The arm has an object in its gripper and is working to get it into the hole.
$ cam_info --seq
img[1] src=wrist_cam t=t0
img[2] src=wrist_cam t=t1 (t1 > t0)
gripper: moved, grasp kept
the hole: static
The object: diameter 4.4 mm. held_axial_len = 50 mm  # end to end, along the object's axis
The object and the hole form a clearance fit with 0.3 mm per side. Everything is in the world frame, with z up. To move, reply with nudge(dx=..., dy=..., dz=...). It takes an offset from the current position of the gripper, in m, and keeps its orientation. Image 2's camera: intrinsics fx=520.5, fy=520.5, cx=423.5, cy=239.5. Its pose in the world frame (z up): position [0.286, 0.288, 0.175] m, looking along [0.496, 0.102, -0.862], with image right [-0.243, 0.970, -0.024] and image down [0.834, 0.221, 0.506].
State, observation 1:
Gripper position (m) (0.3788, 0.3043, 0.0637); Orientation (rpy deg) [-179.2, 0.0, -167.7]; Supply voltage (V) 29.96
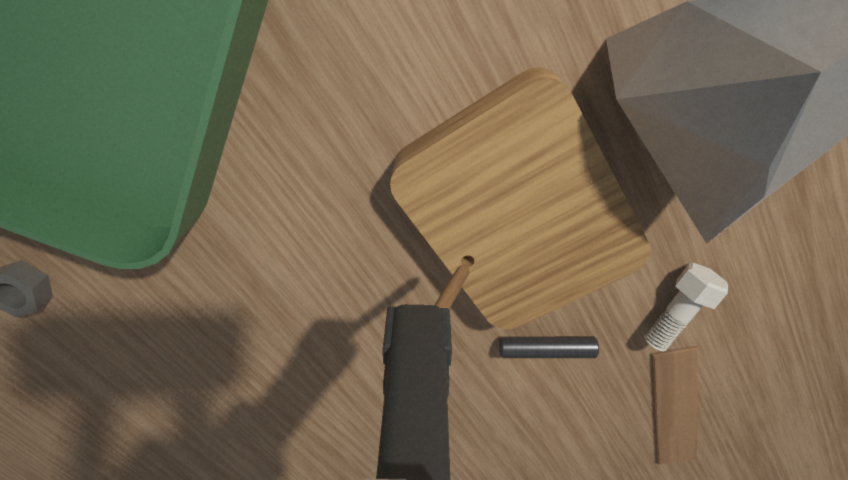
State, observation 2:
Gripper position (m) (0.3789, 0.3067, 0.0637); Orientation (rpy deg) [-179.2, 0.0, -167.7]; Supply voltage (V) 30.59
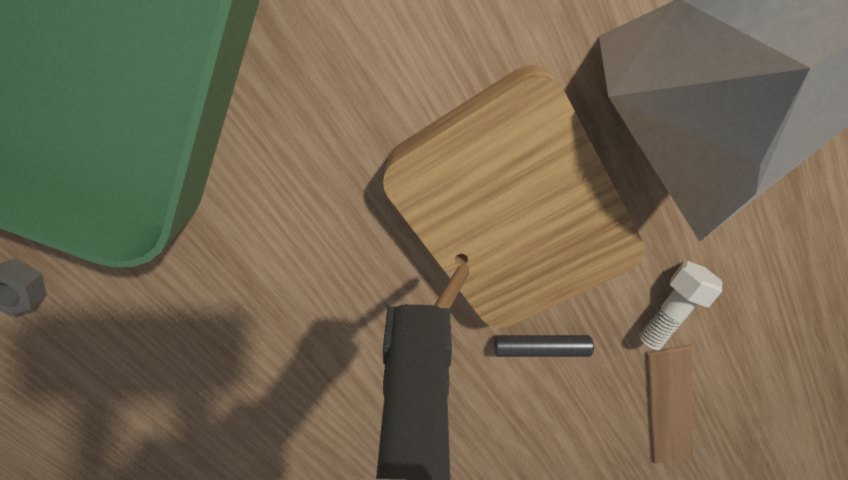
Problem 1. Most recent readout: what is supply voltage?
30.59 V
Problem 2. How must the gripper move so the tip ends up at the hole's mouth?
nudge(dx=0.0061, dy=0.0010, dz=-0.0145)
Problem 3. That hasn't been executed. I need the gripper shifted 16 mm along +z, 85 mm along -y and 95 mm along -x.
nudge(dx=-0.0950, dy=-0.0850, dz=0.0160)
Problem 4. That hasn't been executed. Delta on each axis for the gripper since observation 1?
(0.0001, 0.0024, 0.0000)
